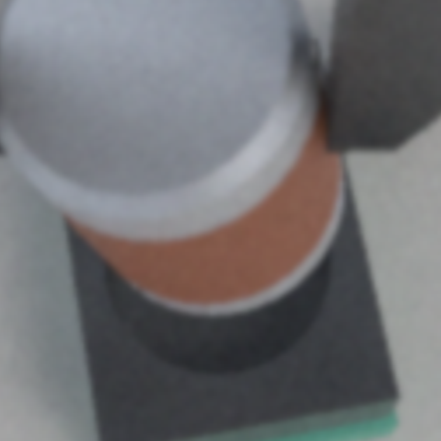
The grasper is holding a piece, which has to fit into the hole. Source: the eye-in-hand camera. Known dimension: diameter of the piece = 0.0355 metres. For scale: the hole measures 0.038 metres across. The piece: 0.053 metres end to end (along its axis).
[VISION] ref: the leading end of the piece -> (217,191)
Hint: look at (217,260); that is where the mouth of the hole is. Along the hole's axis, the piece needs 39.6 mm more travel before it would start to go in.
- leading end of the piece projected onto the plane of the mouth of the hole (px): (224,258)
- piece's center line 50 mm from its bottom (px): (147,63)
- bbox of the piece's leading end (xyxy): [108, 86, 329, 302]

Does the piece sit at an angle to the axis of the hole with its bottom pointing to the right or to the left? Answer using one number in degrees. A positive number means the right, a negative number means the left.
7
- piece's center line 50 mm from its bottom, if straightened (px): (205,59)
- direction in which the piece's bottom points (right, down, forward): [0.17, 0.32, 0.93]
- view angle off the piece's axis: 18°
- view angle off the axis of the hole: 14°
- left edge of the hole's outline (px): (104,261)
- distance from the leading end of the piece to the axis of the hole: 1.2 mm
